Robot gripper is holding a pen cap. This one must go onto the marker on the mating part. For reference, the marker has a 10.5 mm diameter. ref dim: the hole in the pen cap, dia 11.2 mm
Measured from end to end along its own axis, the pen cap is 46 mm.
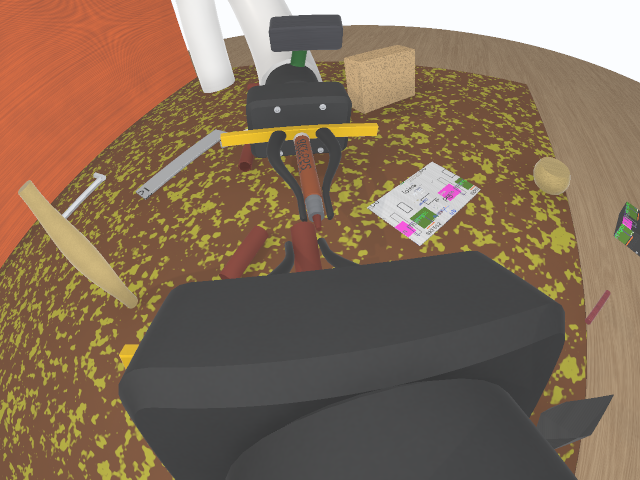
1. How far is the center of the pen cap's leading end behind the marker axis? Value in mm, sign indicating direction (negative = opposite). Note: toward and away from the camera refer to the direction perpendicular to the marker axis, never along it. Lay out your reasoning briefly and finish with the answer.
Leading end at (302, 228), marker at (318, 229)
Gap along the axis ≈ 1.5 mm
Pushed straight on, it lands at (302, 226)
Its miss has a component of 5.4 px toward the viewer
Scale that way ≈ 1.1 px/mm
Offset = 5.4 / 1.1 = 4.9 mm
Final answer: -4.9
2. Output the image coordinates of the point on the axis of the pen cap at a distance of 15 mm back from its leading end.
(306, 251)
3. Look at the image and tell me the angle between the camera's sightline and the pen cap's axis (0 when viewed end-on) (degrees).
55
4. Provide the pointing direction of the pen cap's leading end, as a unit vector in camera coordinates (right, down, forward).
[-0.15, -0.83, 0.54]
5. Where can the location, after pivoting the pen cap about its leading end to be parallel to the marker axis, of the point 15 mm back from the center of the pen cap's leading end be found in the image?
(306, 250)
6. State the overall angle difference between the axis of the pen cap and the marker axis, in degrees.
3
